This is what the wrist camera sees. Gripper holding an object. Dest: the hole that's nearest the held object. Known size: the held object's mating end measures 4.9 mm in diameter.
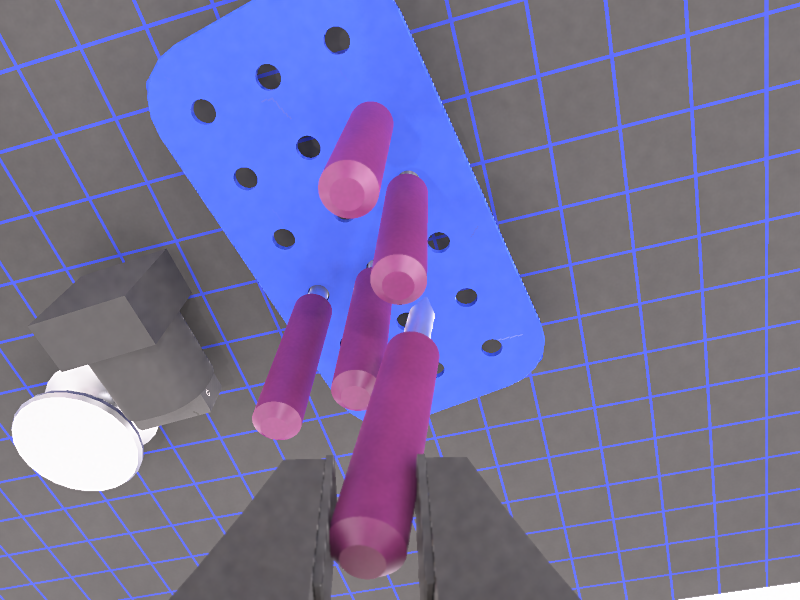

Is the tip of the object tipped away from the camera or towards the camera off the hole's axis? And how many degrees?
3 deg away
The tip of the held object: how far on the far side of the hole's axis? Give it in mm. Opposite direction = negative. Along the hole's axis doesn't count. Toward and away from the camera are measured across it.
-0.8
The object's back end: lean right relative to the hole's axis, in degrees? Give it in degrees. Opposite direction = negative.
-6
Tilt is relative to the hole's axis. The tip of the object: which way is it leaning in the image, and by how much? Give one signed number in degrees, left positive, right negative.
-6°
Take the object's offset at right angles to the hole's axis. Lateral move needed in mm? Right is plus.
2.9 mm
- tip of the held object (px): (425, 298)
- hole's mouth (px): (438, 242)
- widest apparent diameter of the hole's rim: 23 px
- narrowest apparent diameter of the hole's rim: 21 px
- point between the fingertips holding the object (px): (376, 482)
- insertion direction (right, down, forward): [0.02, -0.48, 0.88]
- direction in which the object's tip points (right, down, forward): [0.12, -0.44, 0.89]
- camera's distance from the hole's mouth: 15.0 cm
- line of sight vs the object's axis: 27 deg
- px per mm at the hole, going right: 4.1
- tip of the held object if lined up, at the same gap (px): (440, 301)
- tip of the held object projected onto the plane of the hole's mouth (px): (426, 239)
